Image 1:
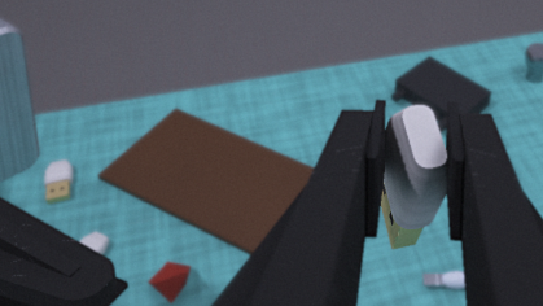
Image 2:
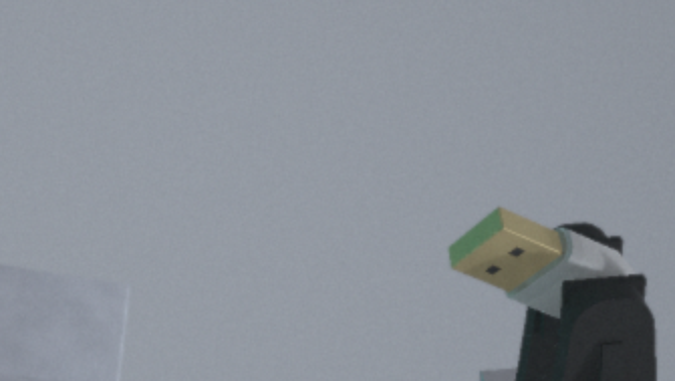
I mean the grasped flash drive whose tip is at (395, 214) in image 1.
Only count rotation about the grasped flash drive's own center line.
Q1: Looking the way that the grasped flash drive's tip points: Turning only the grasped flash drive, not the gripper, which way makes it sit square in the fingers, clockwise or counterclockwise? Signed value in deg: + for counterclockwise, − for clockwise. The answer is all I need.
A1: -17.0
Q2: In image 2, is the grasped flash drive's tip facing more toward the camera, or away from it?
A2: toward
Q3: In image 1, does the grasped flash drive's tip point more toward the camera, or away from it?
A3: away
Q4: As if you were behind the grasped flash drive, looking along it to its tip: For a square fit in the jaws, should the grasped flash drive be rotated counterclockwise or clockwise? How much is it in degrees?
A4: clockwise, 17.0°
